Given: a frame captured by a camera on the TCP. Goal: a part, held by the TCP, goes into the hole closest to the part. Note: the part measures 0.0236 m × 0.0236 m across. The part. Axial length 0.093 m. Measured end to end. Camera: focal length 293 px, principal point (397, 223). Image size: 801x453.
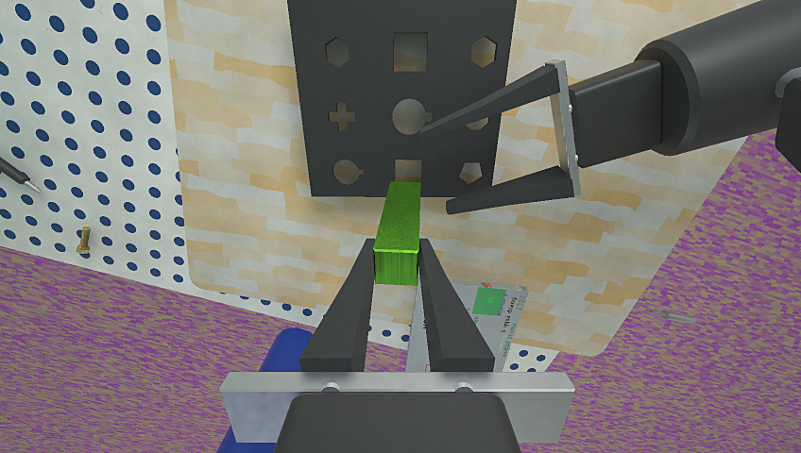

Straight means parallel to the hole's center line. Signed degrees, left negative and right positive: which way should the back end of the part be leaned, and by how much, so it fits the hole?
+4°
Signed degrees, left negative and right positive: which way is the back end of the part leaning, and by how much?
-4°
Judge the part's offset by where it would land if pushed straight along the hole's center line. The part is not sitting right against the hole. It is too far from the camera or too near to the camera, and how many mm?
Too far from the camera, by 9 mm.
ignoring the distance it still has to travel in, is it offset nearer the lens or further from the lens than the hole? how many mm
further from the lens, 9 mm
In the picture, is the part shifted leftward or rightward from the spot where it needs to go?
It's shifted leftward.
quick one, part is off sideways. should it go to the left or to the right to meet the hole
to the right
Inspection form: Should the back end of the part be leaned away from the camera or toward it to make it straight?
The back end should be leaned 6° toward the camera.
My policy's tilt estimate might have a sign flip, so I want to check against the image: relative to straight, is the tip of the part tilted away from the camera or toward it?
The tip is tilted toward the camera.
